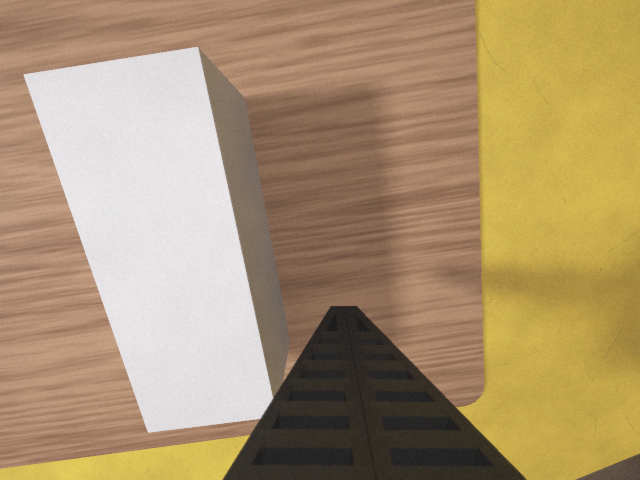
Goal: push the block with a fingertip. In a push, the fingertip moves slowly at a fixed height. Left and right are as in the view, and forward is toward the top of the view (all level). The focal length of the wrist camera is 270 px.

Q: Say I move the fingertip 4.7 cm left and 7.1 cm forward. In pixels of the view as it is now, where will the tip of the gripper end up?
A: (194, 103)

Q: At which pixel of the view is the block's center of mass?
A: (200, 251)

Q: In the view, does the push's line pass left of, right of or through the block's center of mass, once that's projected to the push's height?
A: Right of it

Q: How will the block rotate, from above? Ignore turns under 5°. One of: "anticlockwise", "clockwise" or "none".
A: anticlockwise

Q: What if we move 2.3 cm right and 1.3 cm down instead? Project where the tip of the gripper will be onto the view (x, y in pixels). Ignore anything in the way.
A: (396, 299)

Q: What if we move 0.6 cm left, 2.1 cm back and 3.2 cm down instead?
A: (325, 322)

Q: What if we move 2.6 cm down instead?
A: (338, 287)

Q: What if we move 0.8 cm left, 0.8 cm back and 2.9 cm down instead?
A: (321, 301)

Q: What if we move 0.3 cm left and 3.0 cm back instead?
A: (333, 384)
